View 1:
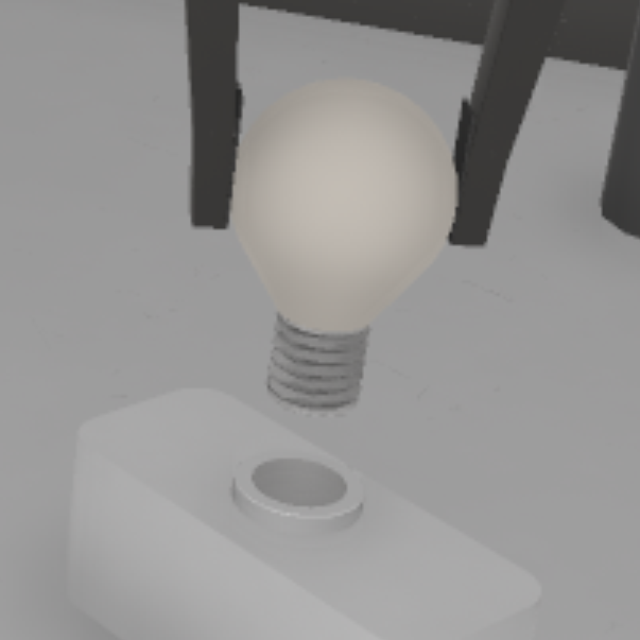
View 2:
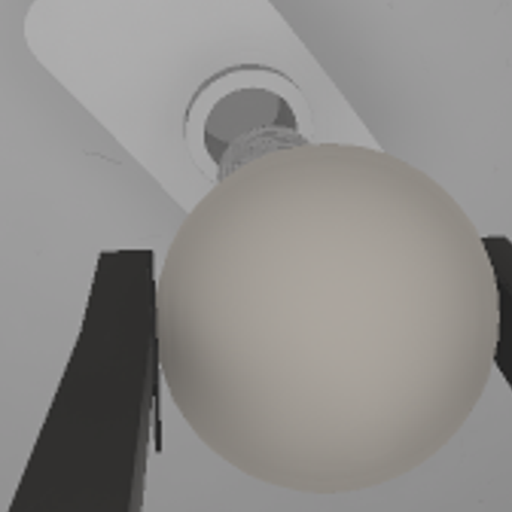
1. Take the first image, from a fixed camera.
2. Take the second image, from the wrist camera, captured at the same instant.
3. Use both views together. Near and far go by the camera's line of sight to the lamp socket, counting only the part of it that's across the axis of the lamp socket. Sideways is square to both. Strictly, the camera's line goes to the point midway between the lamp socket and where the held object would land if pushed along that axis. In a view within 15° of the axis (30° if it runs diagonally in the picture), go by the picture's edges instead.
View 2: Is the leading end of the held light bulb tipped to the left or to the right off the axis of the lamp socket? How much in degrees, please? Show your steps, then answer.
Leading end at (267, 173)
50 mm back along its center line: (314, 286)
If it were straight, that would be at (314, 286)
The difference has a component of 0.0 px to the right
At about 5.47 px/mm, that's 0.0 / 5.47 = 0.0 mm
Its back end leans asin(0.0 / 50) = 0° that way
=> 0 deg
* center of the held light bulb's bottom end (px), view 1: (312, 395)
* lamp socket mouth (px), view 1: (299, 482)
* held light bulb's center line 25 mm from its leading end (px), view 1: (324, 313)
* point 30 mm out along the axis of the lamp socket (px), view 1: (313, 387)
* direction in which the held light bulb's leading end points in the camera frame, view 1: [-0.07, 0.89, 0.45]
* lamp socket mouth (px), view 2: (250, 133)
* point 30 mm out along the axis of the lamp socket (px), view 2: (270, 177)
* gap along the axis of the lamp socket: 27.4 mm
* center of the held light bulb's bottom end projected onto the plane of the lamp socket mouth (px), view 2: (250, 132)
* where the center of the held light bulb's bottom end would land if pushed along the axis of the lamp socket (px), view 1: (299, 482)
